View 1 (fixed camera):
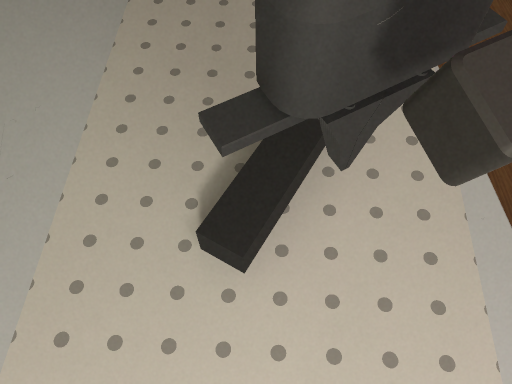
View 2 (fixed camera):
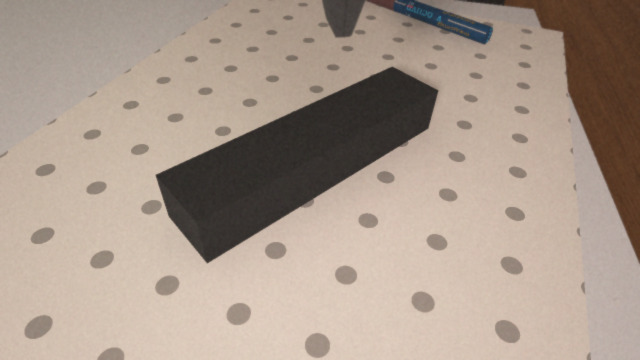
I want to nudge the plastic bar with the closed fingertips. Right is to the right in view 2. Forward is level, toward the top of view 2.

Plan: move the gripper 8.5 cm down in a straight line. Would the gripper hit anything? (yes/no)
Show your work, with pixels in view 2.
Path of the gripper's tip: (338, 30) to (325, 223)
Height above the table: 11.8 cm to 3.2 cm
Nothing is in the way.
Answer: no
